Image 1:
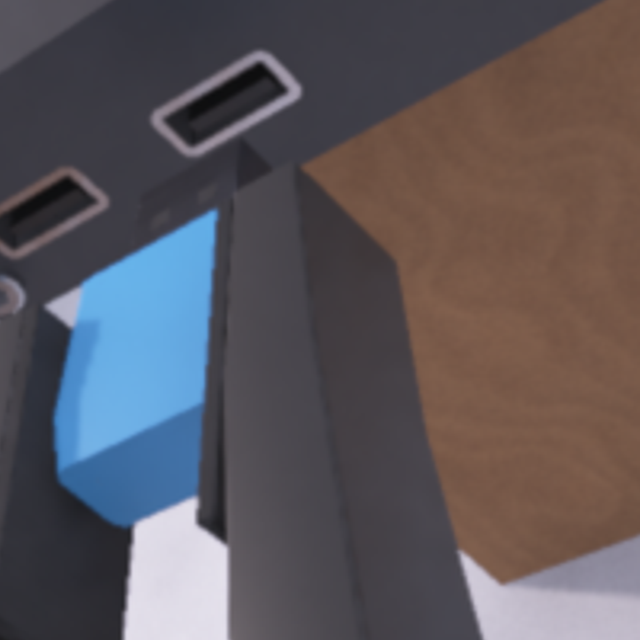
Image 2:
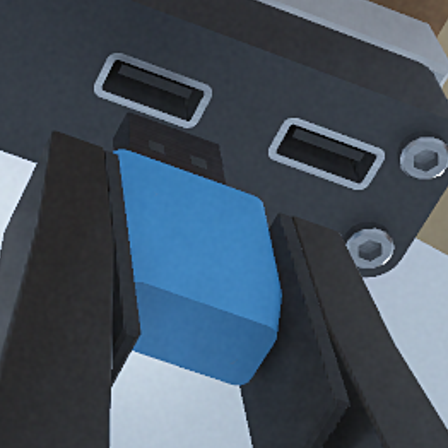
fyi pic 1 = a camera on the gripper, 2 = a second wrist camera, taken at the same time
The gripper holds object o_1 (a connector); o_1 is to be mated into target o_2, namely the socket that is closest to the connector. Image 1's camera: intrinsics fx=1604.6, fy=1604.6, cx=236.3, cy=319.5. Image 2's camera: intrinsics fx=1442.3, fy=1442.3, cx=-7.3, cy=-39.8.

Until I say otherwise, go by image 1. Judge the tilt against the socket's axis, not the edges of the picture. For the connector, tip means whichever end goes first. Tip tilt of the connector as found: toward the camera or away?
As found, the tip is tilted 2° away from the camera.
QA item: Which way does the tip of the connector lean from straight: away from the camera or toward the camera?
The tip leans 2° away from the camera.
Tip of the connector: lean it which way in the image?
Left
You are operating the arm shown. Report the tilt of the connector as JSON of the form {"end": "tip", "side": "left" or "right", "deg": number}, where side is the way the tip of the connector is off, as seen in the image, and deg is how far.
{"end": "tip", "side": "right", "deg": 2}
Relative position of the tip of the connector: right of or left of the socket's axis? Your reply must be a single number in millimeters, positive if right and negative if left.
-1
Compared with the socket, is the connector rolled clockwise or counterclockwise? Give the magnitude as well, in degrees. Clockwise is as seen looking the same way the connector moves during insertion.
0°
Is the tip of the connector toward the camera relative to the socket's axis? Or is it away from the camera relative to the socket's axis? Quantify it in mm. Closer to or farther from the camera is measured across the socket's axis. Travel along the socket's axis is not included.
0 mm
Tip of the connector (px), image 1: [205, 181]
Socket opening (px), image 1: [225, 105]
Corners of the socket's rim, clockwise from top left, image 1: [159, 118], [261, 58], [292, 91], [191, 149]
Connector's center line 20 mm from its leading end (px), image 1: [183, 339]
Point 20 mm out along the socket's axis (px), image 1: [212, 254]
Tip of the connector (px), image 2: [166, 141]
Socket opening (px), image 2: [153, 90]
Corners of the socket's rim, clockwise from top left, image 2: [115, 58], [205, 91], [189, 122], [100, 89]
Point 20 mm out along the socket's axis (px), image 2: [167, 178]
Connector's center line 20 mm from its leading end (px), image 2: [178, 248]
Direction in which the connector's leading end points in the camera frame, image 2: [0.04, -0.45, 0.89]
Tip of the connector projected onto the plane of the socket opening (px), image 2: [158, 97]
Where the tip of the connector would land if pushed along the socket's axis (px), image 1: [212, 106]
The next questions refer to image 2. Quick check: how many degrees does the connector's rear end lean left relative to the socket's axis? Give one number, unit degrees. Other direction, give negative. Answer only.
2
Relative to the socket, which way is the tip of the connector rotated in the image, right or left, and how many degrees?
Right, 2 degrees
